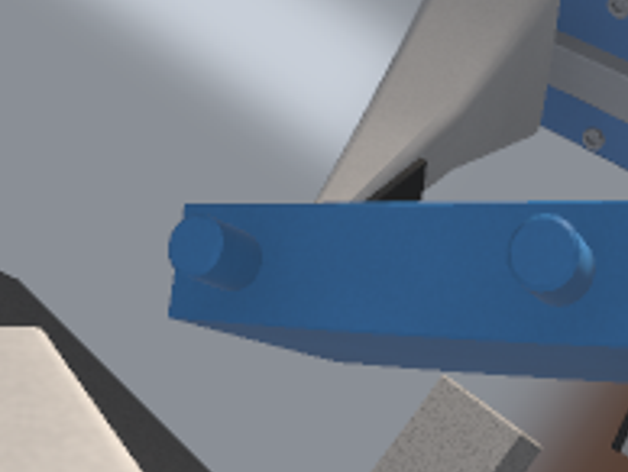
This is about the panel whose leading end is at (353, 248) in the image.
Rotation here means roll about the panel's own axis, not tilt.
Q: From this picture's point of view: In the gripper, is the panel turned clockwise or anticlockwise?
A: Anticlockwise
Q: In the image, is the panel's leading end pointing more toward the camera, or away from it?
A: Toward
